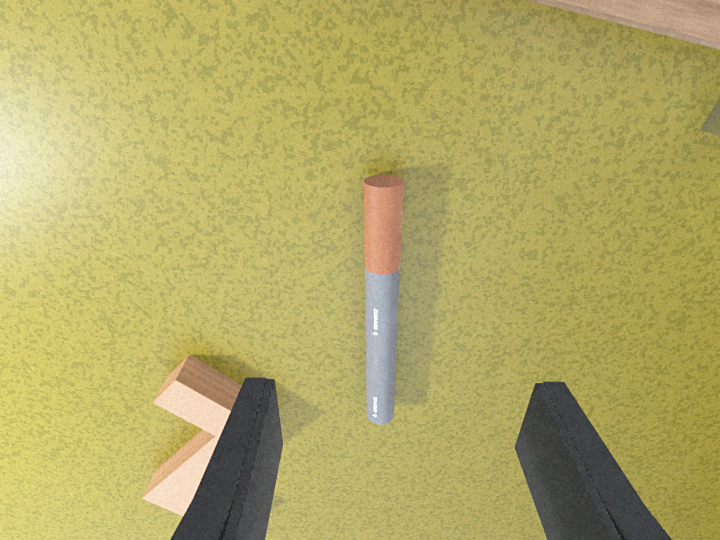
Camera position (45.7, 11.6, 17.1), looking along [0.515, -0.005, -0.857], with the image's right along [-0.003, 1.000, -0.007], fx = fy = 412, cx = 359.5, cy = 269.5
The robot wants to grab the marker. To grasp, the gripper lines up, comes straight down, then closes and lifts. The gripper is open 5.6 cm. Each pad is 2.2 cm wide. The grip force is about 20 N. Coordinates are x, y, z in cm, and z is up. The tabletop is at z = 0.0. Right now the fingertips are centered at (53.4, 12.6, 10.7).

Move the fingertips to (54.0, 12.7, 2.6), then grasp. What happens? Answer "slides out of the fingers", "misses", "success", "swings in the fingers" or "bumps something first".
misses
